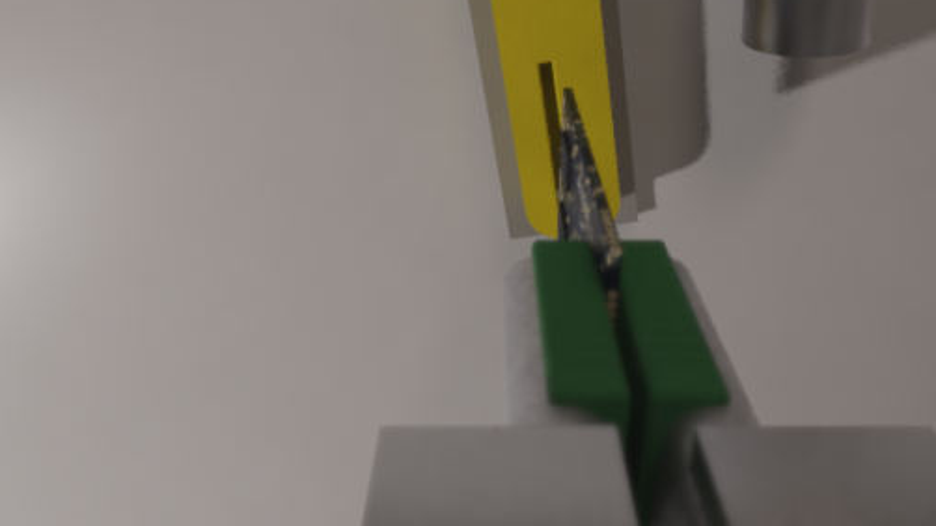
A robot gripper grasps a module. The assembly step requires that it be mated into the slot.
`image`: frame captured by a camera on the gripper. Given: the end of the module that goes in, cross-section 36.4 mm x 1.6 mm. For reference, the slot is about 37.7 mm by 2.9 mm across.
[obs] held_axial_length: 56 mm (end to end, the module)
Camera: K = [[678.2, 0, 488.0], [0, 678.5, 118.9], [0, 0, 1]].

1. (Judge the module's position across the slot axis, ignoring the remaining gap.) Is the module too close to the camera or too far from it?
Too close
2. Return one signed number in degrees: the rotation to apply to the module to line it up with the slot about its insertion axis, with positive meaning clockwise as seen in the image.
-9
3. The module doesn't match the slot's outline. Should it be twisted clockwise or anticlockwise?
anticlockwise
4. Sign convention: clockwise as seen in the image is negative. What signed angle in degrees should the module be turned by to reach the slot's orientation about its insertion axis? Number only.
9
